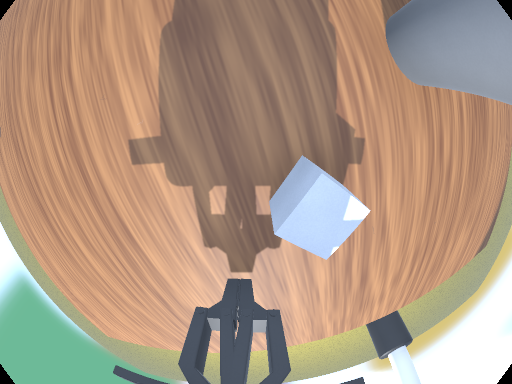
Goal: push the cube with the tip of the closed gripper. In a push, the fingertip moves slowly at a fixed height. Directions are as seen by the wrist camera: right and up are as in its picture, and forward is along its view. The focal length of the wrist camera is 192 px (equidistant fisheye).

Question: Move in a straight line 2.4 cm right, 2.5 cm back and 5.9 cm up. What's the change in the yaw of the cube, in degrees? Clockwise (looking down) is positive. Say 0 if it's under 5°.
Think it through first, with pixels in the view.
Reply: The push goes from [240, 286] to [280, 207].
In the view, it goes mostly up.
The center of mass is at [315, 206]. Projected to the push's height, it's at [313, 202].
The push's line passes left of the center of mass.
Pushing up, left of the center of mass, turns it clockwise.
Answer: 26

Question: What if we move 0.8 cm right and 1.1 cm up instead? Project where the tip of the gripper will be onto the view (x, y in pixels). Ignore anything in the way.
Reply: [251, 272]
